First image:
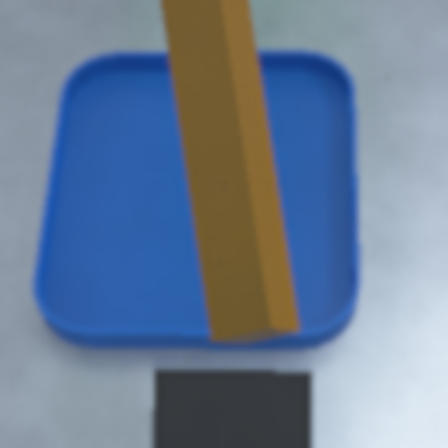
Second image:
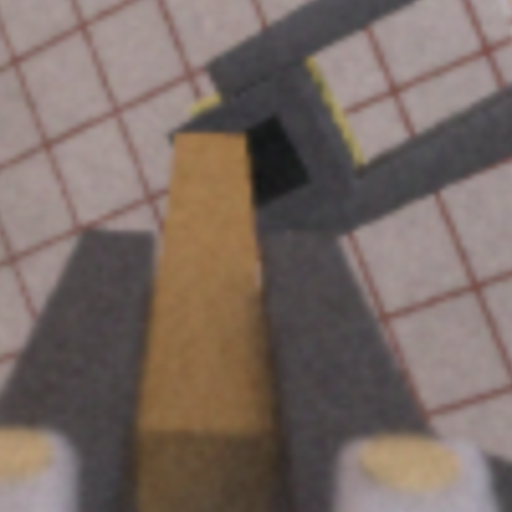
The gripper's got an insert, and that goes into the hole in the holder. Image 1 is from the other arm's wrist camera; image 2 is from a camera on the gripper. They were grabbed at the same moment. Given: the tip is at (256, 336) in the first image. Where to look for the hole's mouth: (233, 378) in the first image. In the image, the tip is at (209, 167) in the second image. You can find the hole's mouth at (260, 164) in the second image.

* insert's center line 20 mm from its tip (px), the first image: (232, 177)
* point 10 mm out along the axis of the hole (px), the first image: (234, 294)
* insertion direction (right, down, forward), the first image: [-0.01, 1.00, -0.07]
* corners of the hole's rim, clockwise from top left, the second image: (209, 148), (276, 113), (312, 181), (244, 216)
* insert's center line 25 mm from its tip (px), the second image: (208, 226)
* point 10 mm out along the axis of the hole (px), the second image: (254, 174)
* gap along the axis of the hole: 5.8 mm
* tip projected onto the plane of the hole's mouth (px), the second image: (214, 162)
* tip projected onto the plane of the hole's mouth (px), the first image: (255, 383)
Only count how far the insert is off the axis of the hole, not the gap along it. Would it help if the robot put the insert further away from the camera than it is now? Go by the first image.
No
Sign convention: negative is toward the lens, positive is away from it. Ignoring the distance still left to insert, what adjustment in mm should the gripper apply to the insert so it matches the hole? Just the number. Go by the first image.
-4.9
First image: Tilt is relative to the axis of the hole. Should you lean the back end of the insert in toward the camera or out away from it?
away
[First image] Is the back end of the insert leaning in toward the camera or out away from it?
toward
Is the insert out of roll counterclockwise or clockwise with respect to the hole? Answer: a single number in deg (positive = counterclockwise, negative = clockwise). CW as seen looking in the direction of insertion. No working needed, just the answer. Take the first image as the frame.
-29.0
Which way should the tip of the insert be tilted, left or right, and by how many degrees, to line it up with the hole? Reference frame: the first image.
Left, 9.2 degrees
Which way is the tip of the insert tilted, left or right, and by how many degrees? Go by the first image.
Right, 9.2 degrees
